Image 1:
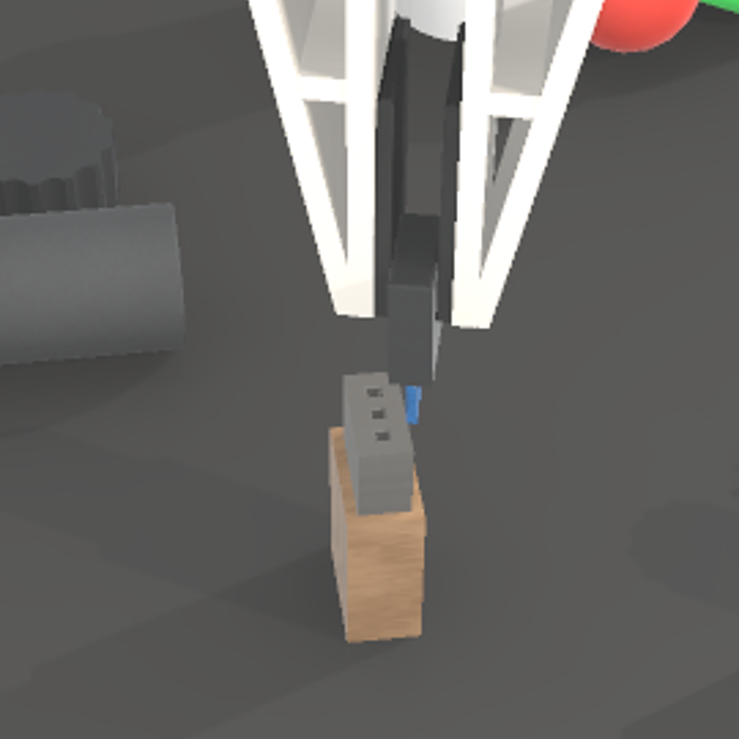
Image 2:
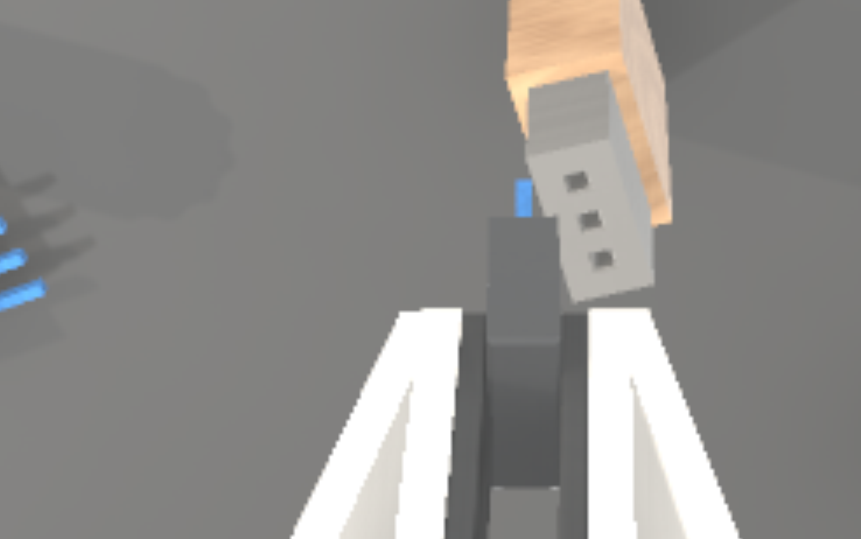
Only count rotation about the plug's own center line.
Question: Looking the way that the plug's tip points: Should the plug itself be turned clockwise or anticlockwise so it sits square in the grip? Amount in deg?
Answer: 0°
